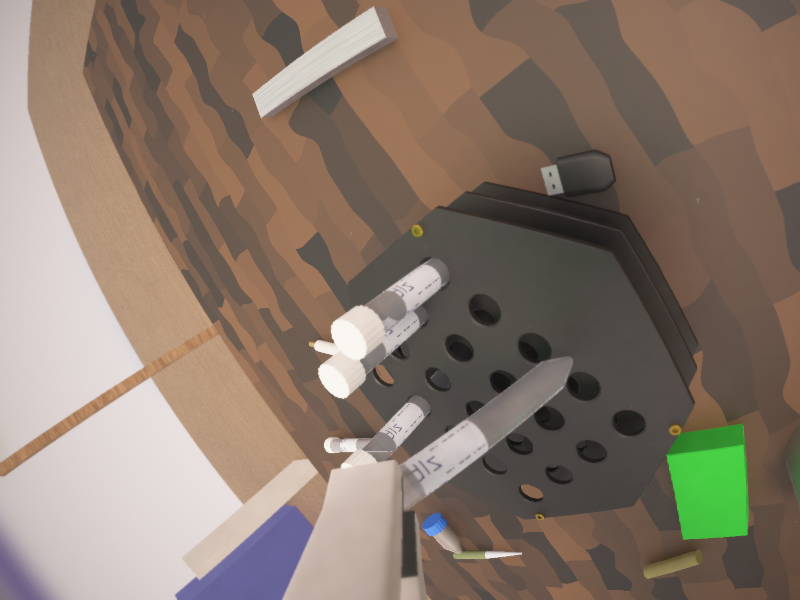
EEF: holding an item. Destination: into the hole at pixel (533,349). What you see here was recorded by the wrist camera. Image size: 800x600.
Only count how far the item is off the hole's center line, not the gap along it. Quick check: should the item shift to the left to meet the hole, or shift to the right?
It should shift to the left.

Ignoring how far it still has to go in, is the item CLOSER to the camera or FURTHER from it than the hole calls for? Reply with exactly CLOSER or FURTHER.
CLOSER

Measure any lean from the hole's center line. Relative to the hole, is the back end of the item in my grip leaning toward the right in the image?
No

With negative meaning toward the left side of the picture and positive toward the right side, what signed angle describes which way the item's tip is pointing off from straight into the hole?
+17°

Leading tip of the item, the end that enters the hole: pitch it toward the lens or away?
Away

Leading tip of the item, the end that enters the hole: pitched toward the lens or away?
Toward the lens
